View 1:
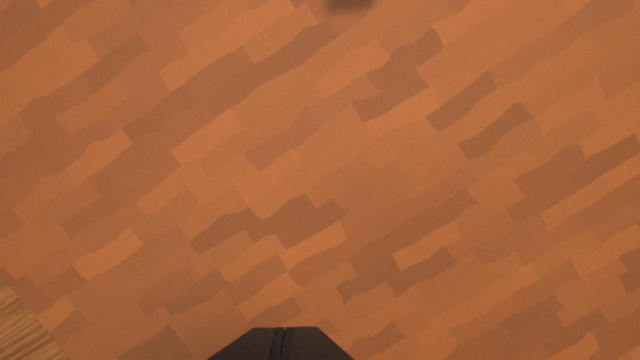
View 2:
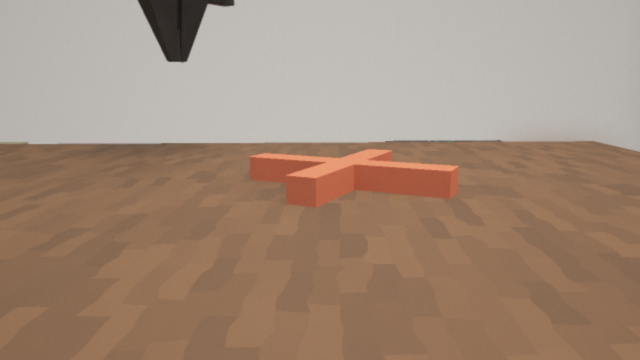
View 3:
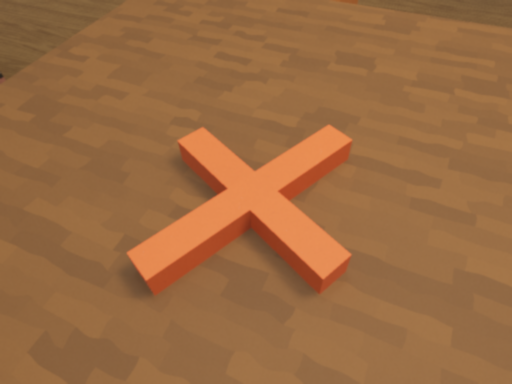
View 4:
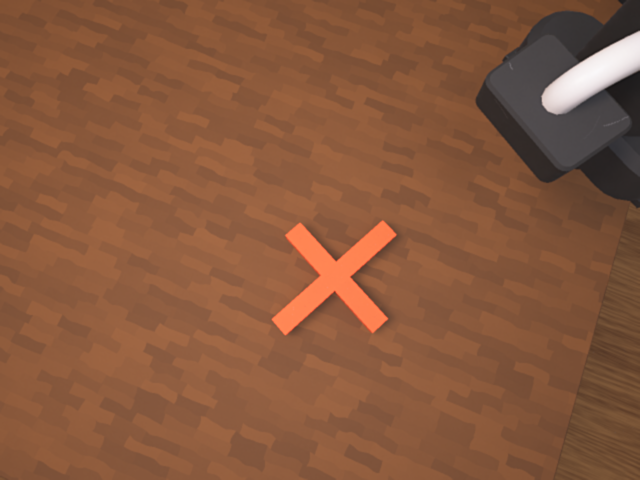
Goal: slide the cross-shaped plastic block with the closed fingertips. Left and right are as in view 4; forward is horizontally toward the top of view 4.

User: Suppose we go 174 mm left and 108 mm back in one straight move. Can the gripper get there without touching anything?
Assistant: Yes
